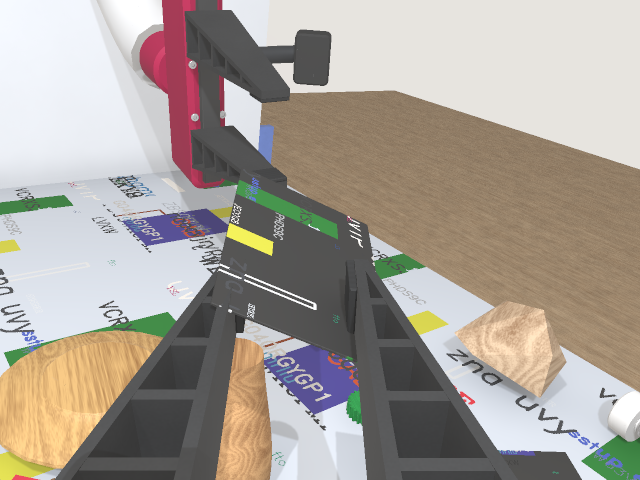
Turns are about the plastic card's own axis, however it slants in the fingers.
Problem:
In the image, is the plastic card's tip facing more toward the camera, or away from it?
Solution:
away
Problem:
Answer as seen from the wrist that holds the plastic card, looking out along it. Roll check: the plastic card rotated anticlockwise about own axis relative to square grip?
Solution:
no
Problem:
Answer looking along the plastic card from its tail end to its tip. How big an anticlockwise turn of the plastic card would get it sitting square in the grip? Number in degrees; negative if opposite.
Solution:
+26.4
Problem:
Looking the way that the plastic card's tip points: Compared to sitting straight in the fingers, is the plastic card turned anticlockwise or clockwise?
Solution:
clockwise
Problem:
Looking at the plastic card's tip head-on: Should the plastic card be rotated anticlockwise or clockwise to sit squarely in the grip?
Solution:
clockwise
